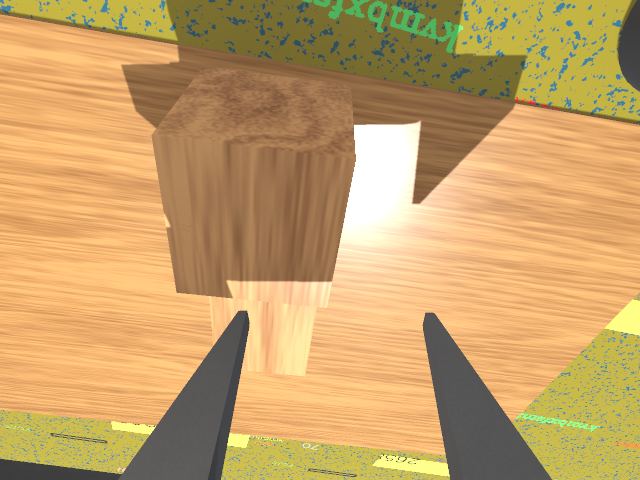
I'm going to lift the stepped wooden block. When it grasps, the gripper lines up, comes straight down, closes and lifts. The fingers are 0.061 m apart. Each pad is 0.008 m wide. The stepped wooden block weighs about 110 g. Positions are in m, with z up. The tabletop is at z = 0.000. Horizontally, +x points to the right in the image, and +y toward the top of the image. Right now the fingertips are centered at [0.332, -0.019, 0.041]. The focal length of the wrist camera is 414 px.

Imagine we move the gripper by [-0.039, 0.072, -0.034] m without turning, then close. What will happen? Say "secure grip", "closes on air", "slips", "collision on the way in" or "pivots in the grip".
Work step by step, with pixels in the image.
Open fingertips: [111, 73] and [312, 71]
Their height above the table: 0.007 m
Way in: a finger hits the stepped wooden block at [305, 153].
Answer: collision on the way in

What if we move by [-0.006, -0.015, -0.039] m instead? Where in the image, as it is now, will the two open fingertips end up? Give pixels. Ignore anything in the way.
[254, 267] and [391, 268]

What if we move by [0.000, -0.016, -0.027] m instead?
[263, 291] and [407, 292]
